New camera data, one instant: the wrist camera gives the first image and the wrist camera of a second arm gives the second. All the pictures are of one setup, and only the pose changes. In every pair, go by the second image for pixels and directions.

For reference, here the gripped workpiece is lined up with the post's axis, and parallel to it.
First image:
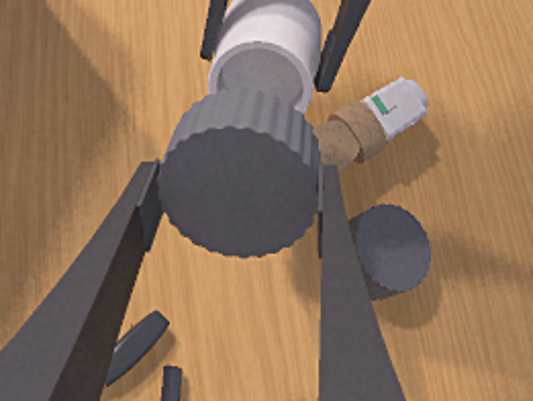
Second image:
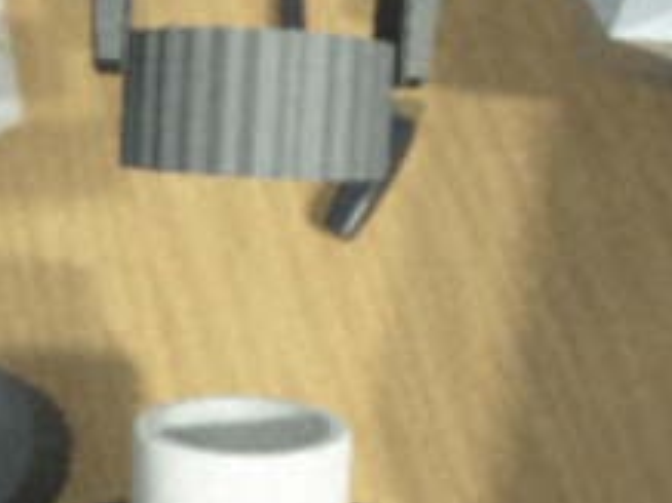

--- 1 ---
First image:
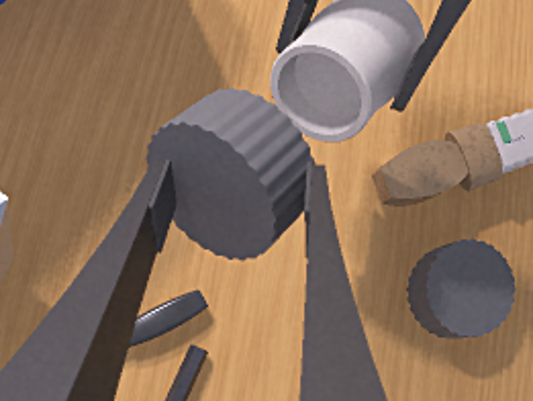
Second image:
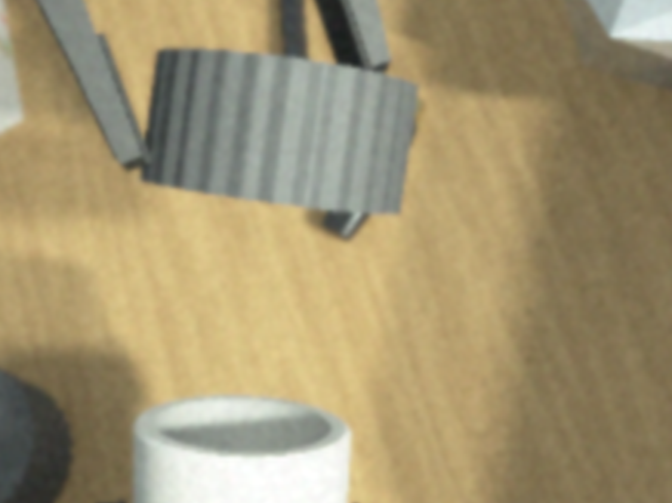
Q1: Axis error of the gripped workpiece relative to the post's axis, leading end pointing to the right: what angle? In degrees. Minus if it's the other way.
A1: -5

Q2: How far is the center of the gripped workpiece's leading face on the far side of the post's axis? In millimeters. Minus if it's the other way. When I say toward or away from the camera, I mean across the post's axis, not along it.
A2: 2.2

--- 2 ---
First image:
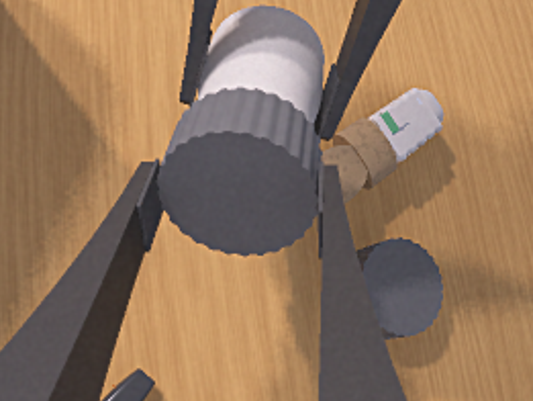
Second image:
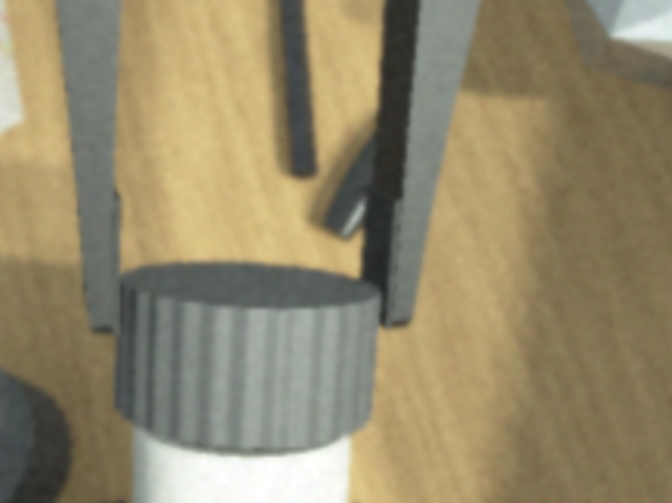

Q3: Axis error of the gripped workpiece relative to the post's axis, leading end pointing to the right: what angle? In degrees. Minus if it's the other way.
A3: -1

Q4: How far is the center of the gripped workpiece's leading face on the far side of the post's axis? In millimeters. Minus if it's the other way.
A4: 0.0
